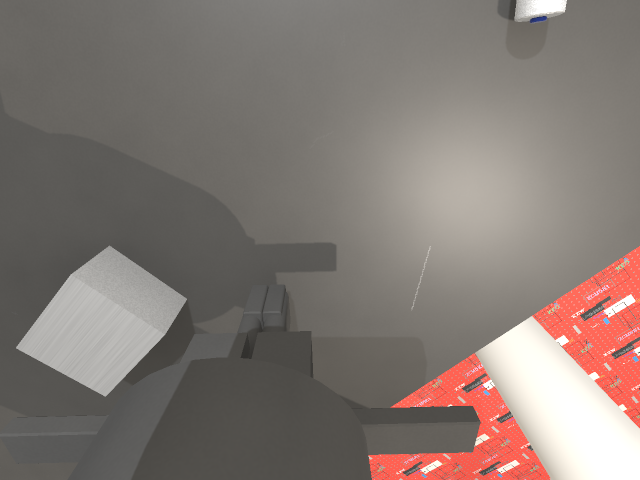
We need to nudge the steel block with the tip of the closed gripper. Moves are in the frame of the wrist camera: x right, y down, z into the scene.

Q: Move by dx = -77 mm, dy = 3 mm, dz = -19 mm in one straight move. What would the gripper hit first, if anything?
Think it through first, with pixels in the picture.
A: Path of the gripper's tip: [270, 306] to [73, 324]
Height above the table: 11 mm to 29 mm
After 35 mm, a finger hits the steel block at [170, 326].
Answer: The steel block
